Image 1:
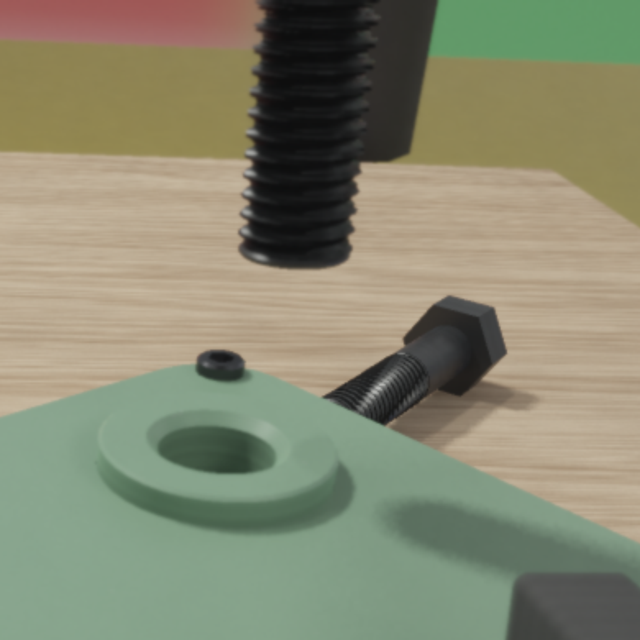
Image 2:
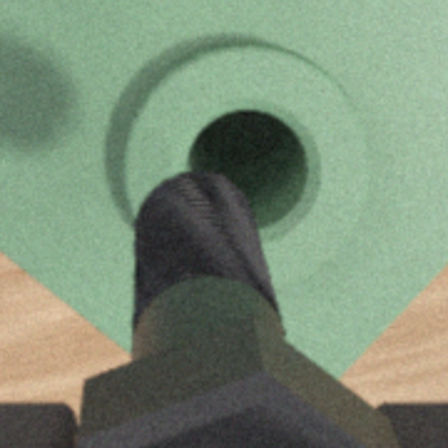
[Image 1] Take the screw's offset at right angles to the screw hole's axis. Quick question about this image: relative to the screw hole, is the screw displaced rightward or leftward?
It's displaced rightward.
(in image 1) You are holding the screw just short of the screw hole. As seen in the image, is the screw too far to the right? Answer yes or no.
Yes
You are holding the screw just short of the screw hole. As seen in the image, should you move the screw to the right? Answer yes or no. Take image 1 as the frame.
No
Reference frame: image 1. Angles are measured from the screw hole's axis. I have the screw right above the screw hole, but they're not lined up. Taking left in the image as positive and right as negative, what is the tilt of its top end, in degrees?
2°
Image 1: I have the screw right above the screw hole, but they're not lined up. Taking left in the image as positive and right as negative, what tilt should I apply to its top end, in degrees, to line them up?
-2°
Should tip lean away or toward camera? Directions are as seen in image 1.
away
